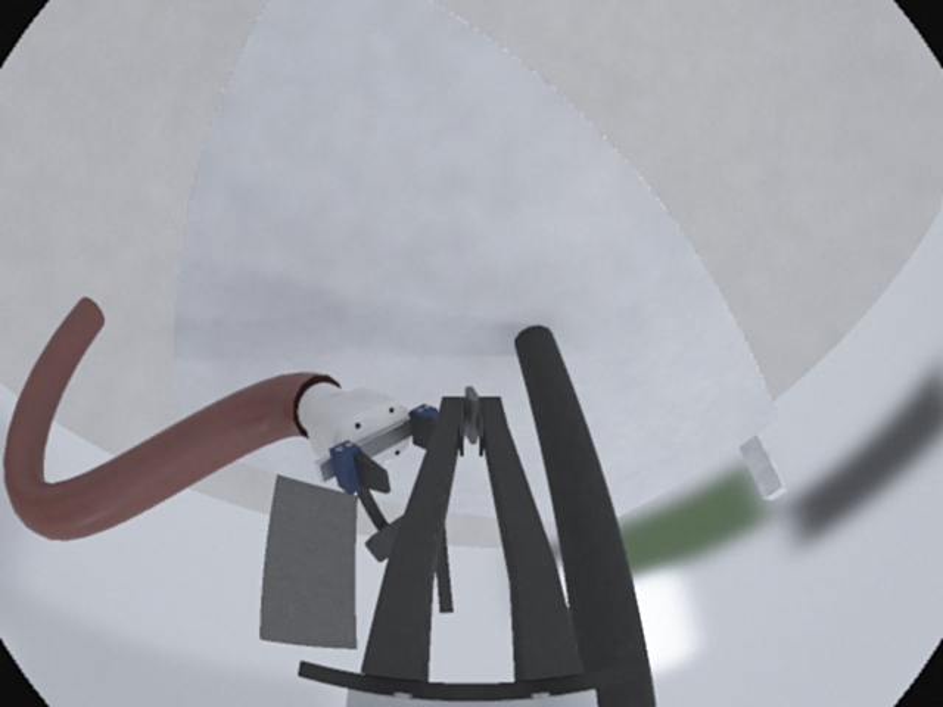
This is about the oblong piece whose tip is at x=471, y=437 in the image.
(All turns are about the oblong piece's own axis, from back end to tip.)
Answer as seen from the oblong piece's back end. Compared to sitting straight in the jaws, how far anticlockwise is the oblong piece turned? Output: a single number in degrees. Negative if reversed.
23
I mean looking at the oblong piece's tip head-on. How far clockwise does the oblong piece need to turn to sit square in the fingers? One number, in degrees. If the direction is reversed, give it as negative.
-23
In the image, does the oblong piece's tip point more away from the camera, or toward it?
Away
